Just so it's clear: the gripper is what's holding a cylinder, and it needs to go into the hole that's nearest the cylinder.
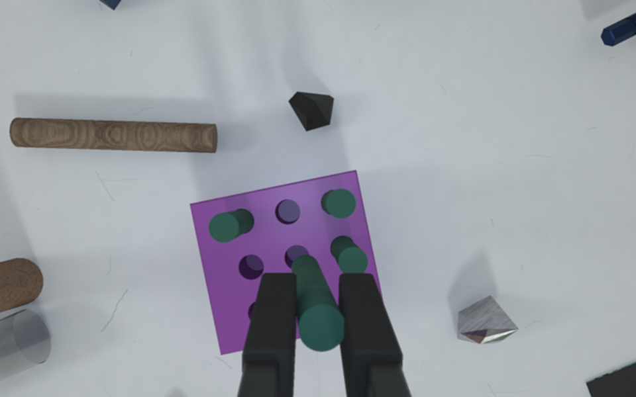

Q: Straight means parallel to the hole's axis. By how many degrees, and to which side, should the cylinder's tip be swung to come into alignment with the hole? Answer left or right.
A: 3 degrees, right
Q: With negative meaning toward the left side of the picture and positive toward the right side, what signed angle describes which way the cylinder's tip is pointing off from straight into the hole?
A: -3°
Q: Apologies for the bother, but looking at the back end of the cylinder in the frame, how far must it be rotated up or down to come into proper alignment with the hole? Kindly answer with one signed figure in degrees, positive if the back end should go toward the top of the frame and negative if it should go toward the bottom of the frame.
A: +2°
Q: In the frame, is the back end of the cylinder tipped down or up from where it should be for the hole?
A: down
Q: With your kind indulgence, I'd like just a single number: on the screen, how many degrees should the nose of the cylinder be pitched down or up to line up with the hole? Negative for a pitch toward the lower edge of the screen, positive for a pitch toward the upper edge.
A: -2°
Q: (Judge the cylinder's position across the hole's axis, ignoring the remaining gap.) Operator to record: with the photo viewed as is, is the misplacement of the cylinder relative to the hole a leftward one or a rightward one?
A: Rightward
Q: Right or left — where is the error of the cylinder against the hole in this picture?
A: Right
